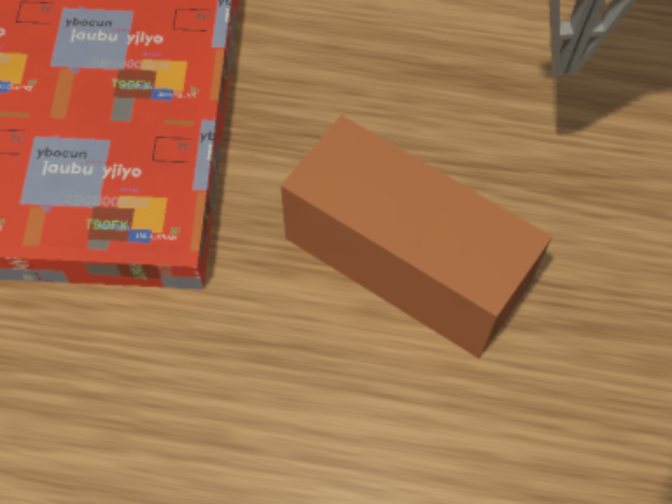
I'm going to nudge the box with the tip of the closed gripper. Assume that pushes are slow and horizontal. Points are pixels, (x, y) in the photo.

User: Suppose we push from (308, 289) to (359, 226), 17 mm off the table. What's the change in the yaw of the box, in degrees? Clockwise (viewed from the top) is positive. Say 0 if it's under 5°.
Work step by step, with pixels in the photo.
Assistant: In the photo, it goes mostly up.
The center of mass is at (410, 237). Projected to the push's height, it's at (409, 245).
The push's line passes left of the center of mass.
Pushing up, left of the center of mass, turns it clockwise.
Answer: 25
